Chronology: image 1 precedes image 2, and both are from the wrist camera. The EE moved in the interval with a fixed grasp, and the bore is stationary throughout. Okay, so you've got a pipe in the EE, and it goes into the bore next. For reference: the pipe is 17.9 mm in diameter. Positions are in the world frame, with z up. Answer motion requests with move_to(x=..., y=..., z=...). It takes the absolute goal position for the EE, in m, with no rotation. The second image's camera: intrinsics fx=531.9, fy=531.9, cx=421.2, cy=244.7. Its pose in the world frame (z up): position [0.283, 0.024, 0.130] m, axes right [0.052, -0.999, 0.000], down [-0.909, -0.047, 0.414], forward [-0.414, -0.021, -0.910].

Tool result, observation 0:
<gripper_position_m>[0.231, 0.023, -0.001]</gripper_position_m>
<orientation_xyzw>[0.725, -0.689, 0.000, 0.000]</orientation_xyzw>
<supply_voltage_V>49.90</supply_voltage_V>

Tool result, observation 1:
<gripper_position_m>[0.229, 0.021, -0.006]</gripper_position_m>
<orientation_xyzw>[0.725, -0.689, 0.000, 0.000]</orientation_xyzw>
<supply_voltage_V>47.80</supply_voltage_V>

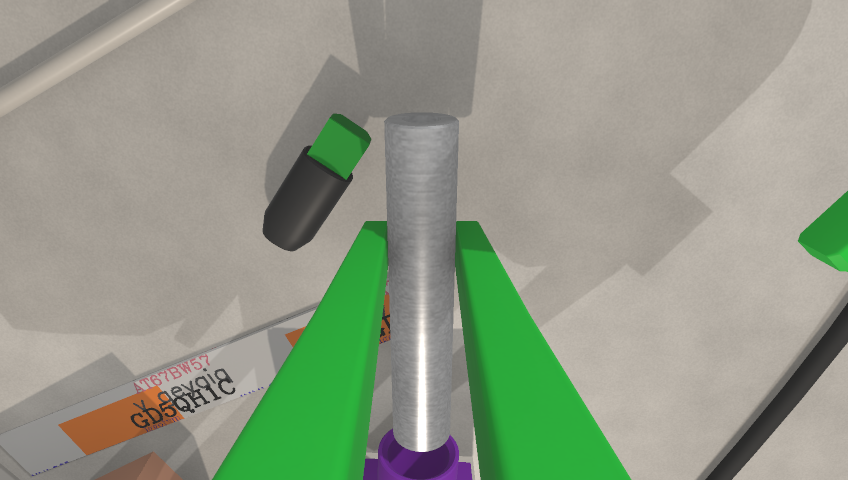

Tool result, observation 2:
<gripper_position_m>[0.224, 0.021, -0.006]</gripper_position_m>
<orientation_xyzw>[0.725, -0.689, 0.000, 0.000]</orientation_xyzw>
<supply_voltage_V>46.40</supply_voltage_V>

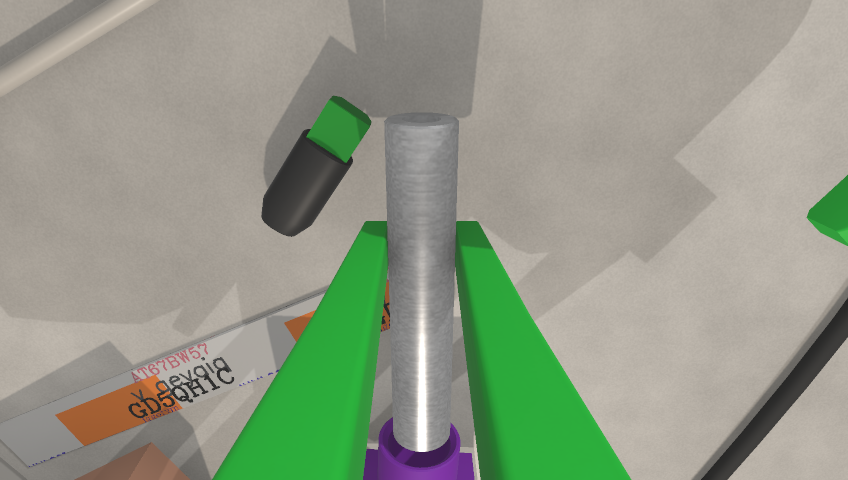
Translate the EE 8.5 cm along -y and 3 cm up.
move_to(x=0.224, y=-0.064, z=0.024)
